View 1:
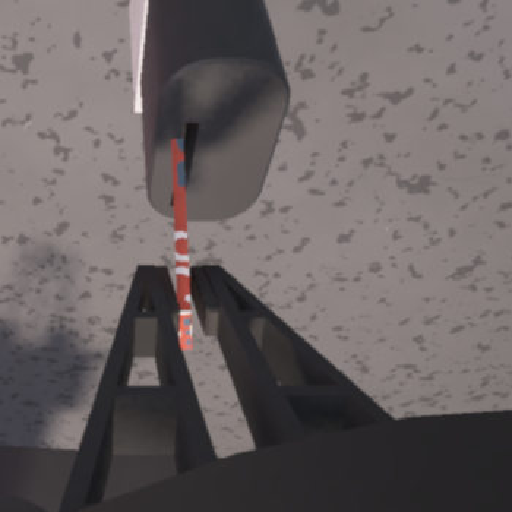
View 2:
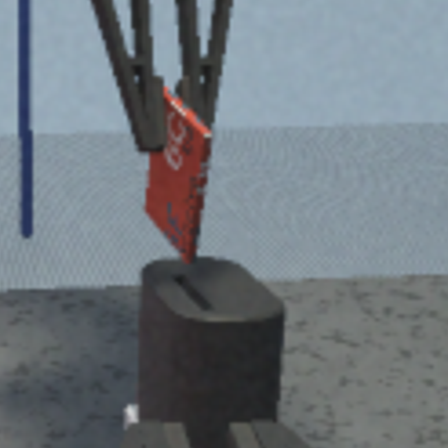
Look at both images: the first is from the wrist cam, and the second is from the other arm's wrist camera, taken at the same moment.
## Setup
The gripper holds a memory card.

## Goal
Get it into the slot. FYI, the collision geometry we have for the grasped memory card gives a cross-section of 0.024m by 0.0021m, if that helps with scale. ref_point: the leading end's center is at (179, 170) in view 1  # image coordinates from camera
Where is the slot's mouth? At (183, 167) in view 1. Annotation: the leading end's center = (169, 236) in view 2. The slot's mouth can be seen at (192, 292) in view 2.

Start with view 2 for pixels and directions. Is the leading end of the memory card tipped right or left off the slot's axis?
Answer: left
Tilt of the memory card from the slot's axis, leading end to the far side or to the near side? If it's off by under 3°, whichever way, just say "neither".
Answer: far side
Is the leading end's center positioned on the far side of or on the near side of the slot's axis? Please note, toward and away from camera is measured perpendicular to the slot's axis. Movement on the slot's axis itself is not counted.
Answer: far side
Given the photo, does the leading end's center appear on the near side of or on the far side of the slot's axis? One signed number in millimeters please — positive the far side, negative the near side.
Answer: 8.3
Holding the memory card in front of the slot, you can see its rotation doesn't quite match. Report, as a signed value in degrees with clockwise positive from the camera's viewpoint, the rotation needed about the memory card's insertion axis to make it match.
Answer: +10 degrees
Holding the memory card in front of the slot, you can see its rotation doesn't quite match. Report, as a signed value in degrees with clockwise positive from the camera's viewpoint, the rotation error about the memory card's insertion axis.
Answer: -10 degrees
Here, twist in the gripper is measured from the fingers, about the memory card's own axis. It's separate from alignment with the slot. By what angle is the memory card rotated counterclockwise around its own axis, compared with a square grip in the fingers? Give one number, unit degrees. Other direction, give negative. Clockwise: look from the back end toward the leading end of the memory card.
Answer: 10
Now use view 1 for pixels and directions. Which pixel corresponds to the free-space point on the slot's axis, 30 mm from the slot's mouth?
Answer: (197, 282)
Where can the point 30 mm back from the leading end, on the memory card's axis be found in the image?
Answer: (185, 322)
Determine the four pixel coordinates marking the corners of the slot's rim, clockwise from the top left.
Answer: (184, 122), (199, 122), (183, 206), (170, 206)
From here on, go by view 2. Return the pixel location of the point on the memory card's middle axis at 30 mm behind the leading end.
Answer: (183, 117)
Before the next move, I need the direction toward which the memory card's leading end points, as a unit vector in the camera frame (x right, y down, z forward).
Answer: [-0.02, 0.81, 0.59]
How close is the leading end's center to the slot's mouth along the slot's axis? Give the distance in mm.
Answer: 10.5 mm
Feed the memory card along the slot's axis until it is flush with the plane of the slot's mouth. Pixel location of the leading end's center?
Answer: (167, 280)
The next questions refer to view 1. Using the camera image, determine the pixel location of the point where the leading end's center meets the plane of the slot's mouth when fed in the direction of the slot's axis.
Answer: (175, 133)
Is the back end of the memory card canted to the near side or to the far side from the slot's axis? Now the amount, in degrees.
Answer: far side, 16°
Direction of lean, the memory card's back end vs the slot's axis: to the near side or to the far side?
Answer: far side
